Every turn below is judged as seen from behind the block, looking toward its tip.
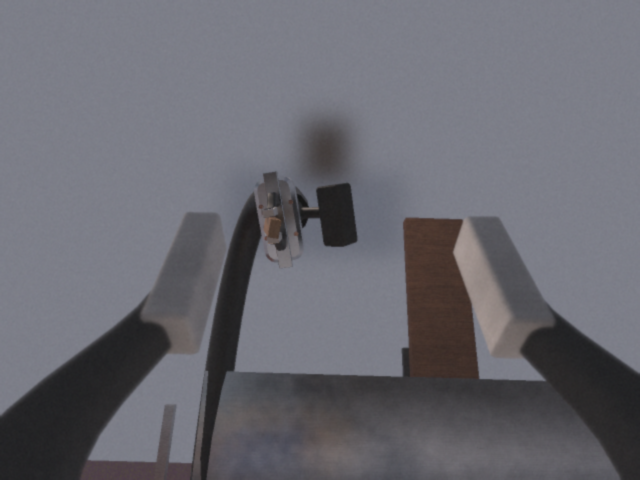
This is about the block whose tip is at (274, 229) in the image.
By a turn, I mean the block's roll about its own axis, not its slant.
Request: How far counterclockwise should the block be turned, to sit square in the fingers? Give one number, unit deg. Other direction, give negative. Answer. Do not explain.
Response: -19
